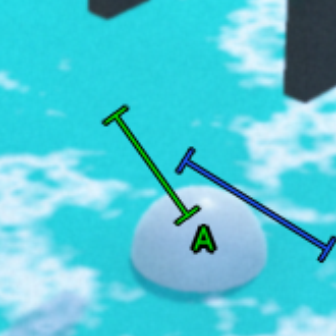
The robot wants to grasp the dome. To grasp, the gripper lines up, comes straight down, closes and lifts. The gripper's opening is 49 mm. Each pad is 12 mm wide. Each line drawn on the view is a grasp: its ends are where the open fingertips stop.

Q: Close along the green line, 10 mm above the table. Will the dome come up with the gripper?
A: No.
